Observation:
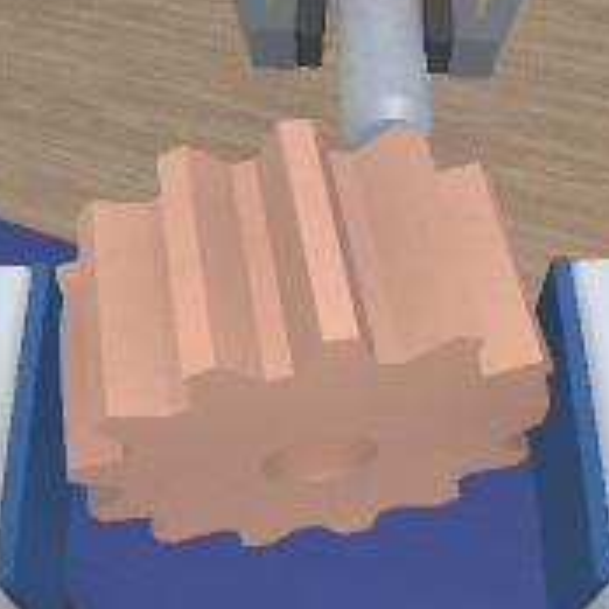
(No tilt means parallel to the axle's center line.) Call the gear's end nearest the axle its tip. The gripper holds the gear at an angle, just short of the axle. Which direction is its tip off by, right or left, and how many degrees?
Left, 9 degrees
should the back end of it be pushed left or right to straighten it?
left
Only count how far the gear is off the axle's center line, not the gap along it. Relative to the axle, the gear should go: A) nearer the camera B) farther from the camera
B
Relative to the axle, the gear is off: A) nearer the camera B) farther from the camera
A
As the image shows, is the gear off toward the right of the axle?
No
